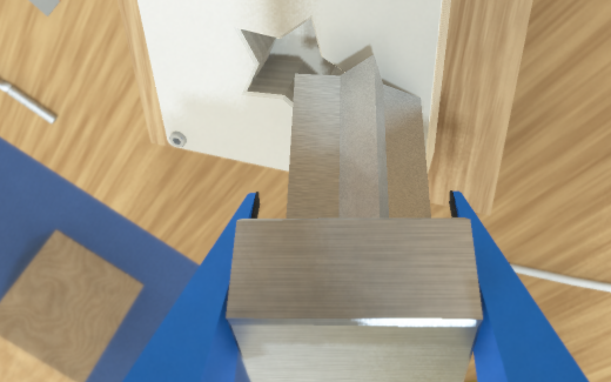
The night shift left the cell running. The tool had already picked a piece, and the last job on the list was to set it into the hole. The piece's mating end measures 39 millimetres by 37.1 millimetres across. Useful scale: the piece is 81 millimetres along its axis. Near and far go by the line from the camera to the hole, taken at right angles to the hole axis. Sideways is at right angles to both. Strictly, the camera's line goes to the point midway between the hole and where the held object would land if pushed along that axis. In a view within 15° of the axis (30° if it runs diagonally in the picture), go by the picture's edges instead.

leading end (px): [352, 99]
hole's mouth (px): [292, 71]
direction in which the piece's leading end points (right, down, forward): [0.03, -0.78, 0.63]
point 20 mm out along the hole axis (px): [269, 110]
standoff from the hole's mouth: 5.7 mm
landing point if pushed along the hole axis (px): [357, 87]
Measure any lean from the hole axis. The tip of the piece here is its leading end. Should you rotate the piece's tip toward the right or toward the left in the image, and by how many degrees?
Toward the right, 19°
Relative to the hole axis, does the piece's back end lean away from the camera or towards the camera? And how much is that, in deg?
away, 5°
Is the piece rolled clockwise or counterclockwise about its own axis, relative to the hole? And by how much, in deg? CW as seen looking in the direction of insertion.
0°
